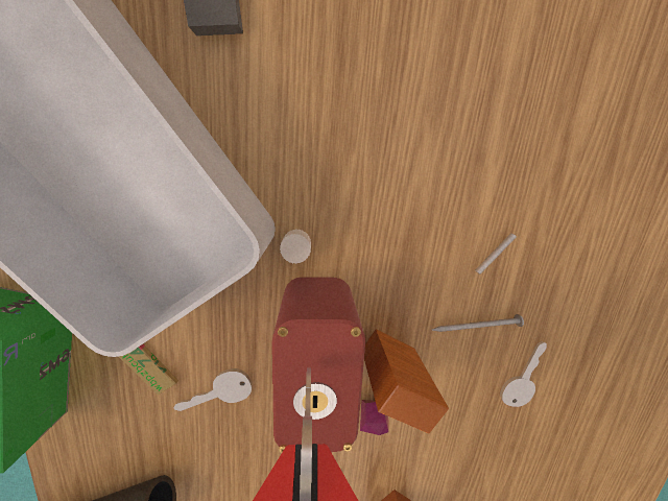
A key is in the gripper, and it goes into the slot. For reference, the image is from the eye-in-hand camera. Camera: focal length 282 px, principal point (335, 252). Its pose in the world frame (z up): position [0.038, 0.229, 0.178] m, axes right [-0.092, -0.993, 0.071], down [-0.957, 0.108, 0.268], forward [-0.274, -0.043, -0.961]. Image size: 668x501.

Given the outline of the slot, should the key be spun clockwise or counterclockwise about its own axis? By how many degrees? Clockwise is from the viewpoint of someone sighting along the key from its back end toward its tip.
0°
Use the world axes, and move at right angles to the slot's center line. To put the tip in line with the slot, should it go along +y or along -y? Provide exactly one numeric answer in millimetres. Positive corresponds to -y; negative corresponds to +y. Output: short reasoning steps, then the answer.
Move right ≈ 3.2 mm, along [-0.12, -0.99, 0.00]
Move to the far side ≈ 22.7 mm, along [-0.99, 0.12, 0.00]
y: 3.2 × -0.99 + 22.7 × 0.12 = -0.4 mm
So: 0.4
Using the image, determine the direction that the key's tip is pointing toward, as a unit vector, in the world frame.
[0.00, 0.00, -1.00]
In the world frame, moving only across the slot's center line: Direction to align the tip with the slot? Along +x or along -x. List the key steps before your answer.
Move right ≈ 3.2 mm, along [-0.12, -0.99, 0.00]
Move to the far side ≈ 22.7 mm, along [-0.99, 0.12, 0.00]
x: 3.2 × -0.12 + 22.7 × -0.99 = -22.9 mm
So: -x
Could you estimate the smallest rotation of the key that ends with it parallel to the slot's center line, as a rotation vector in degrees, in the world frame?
[0, 0, 0]
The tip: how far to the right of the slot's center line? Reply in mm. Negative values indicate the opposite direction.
-3.2
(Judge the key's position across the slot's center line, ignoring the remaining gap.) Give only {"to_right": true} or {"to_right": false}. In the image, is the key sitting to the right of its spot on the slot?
{"to_right": false}
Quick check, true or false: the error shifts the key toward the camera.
True
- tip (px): (308, 369)
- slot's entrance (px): (315, 401)
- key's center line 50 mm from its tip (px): (305, 479)
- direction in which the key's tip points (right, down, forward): [-0.07, -0.27, 0.96]
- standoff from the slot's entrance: 3.9 mm
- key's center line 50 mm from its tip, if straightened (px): (305, 479)
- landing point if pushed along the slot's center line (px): (309, 363)
